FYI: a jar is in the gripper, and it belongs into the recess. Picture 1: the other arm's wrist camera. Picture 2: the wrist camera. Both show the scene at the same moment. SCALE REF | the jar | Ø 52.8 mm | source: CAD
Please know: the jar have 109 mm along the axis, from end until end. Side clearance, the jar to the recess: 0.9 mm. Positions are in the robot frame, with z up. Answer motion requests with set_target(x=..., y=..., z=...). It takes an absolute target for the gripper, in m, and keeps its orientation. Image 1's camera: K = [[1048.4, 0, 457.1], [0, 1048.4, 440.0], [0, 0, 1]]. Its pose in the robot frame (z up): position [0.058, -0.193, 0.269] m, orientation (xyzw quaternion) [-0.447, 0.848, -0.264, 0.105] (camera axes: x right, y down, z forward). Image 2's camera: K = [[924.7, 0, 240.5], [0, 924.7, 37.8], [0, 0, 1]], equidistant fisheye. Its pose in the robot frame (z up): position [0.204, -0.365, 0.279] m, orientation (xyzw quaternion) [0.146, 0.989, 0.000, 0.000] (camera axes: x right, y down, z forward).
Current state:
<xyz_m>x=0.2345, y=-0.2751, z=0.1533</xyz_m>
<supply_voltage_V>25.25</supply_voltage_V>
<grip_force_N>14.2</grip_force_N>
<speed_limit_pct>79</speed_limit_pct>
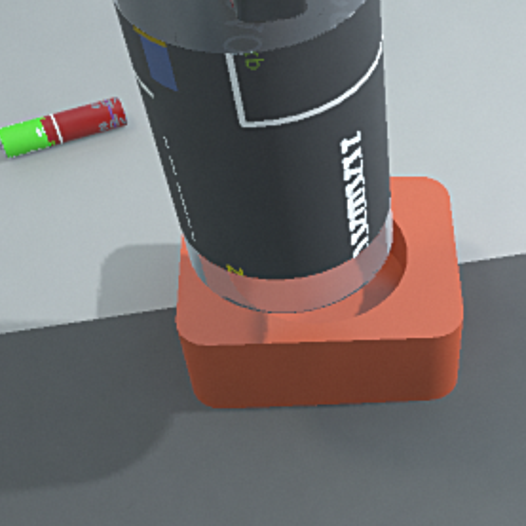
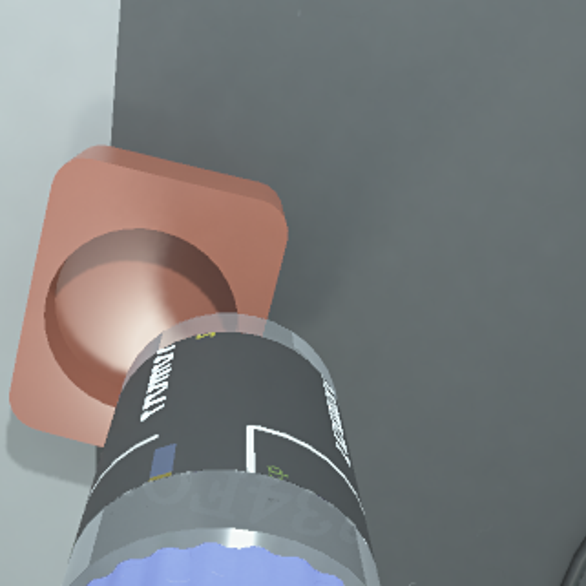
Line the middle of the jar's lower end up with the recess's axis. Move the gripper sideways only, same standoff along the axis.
set_target(x=0.2550, y=-0.2933, z=0.1533)
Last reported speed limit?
79%
